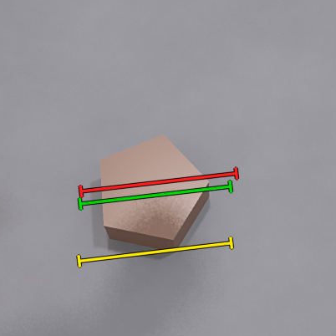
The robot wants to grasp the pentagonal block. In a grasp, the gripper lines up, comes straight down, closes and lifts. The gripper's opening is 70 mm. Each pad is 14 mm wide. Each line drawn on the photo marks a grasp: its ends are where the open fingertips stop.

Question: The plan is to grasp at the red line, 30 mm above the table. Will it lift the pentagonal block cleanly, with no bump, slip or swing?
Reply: No.
